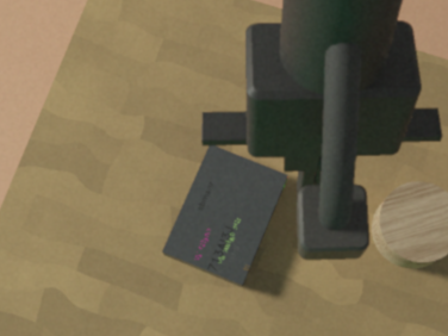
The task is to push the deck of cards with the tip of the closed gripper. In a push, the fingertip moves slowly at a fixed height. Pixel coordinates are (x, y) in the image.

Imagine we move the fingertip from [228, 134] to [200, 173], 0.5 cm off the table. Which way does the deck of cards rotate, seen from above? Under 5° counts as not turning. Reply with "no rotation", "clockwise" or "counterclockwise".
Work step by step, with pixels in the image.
In the image, it goes mostly down.
The center of mass is at [225, 215].
The push's line passes left of the center of mass.
Pushing down, left of the center of mass, turns it counterclockwise.
Answer: counterclockwise
